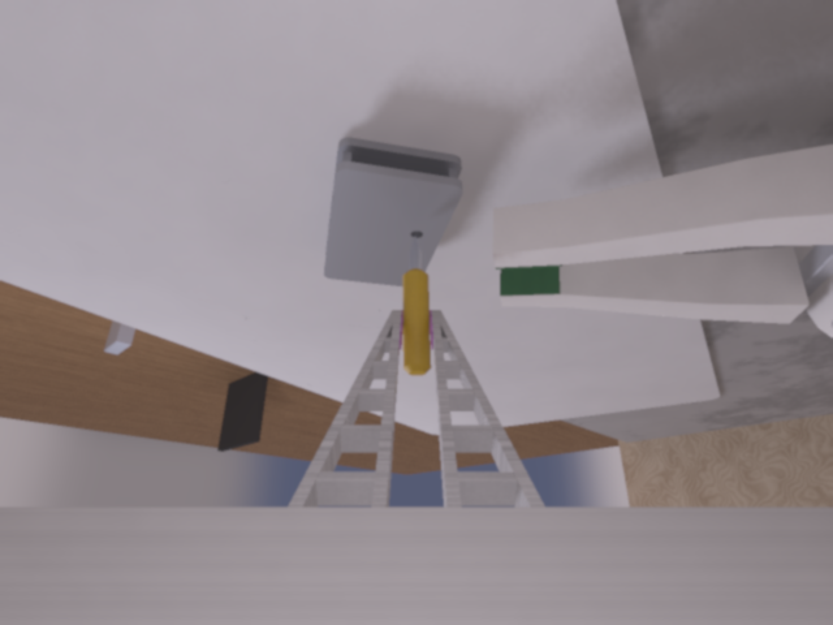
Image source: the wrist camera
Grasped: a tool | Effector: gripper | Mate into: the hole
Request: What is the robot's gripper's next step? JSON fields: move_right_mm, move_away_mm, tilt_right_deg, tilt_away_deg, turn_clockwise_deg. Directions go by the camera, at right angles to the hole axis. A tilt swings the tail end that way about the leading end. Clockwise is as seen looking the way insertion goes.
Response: {"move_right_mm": 0.7, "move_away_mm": 5.1, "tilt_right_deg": -1, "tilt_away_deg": -2, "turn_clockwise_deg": 0}
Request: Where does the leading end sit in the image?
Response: [415, 236]
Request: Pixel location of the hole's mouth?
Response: [416, 234]
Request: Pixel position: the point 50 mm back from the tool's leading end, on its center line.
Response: [417, 355]
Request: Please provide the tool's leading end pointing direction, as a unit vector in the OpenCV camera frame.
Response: [-0.01, -0.92, 0.39]
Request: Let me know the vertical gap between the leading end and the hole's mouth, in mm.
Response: 5 mm
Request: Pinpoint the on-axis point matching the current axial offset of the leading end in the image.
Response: [416, 243]
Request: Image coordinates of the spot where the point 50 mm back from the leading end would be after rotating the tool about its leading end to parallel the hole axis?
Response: [415, 353]
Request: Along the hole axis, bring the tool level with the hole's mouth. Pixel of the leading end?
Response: [415, 227]
